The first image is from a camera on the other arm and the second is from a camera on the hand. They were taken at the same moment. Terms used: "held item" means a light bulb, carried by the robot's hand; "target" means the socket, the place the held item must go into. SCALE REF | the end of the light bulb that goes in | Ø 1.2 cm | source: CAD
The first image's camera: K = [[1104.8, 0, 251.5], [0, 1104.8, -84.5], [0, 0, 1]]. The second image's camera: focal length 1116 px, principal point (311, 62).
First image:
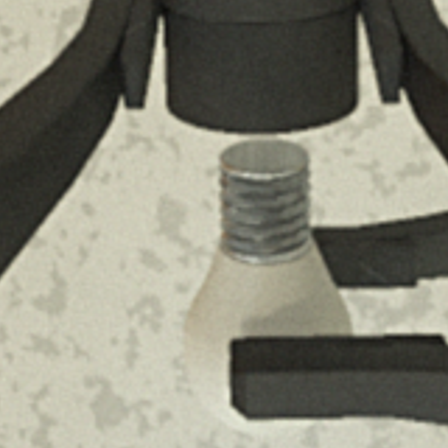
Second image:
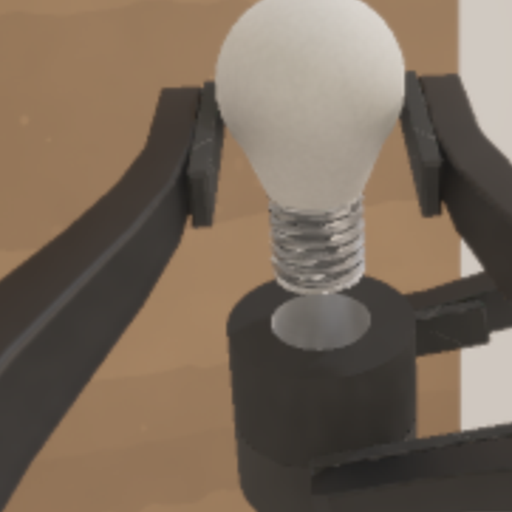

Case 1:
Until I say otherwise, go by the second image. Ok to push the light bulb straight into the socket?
Yes. It's lined up and straight, so slide it straight in.
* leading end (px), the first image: (264, 154)
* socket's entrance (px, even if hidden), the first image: (262, 99)
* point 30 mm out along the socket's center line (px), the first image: (267, 320)
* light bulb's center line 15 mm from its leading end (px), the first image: (266, 264)
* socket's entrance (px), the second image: (321, 320)
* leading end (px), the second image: (318, 271)
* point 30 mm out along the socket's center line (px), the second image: (310, 104)
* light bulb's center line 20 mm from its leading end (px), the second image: (312, 126)
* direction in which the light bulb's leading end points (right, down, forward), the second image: [0.04, 0.93, 0.35]
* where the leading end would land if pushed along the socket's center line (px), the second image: (321, 320)
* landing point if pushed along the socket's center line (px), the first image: (263, 99)
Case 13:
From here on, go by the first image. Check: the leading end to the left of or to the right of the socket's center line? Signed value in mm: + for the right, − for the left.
0.1
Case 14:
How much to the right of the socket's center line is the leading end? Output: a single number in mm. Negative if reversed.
0.1
